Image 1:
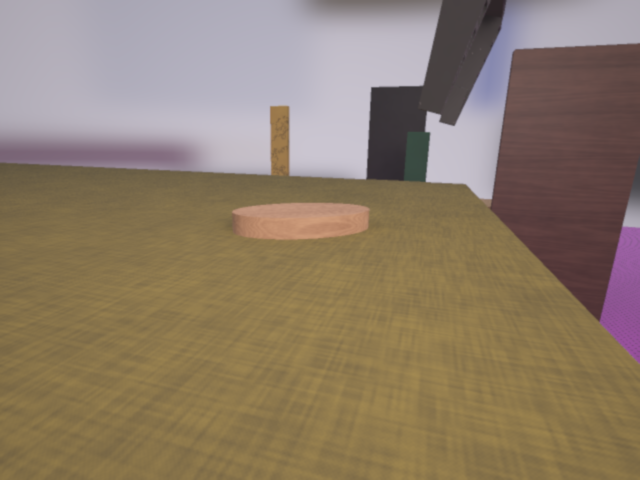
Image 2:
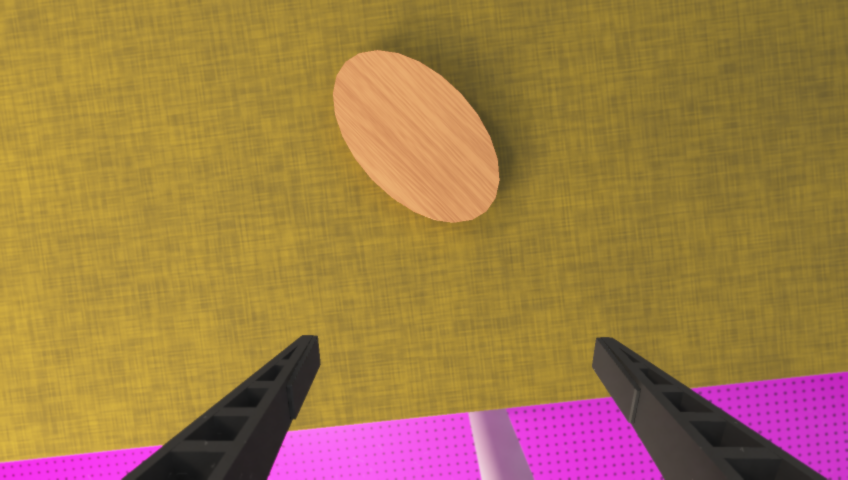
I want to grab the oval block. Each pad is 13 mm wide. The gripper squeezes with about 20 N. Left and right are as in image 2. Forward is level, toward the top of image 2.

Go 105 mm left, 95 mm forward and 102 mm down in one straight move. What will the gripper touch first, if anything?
The oval block
